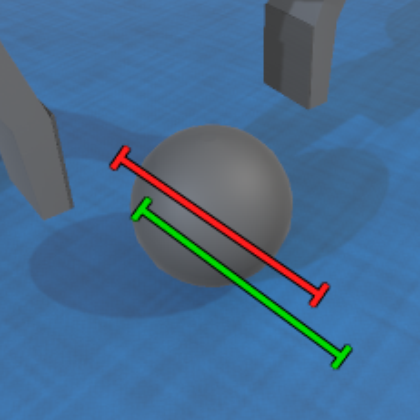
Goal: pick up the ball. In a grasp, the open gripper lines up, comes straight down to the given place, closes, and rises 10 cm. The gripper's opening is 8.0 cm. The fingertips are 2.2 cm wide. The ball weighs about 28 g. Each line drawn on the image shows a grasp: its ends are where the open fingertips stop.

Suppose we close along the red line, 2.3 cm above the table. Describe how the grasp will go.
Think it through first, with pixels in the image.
Open fingertips: [119, 157] and [319, 294]
Way in: clear.
The fingers overlap it by 2.2 cm from their tips.
Width at the pads: 4.4 cm
Once gripped, the pads press on it about 5° from head-on.
Weight: about 28 g
Center of mass: [212, 205], 0.5 cm horizontally from the middle of where it's gripped
The pads can hold that.
Answer: It's held firmly, and lifts cleanly.
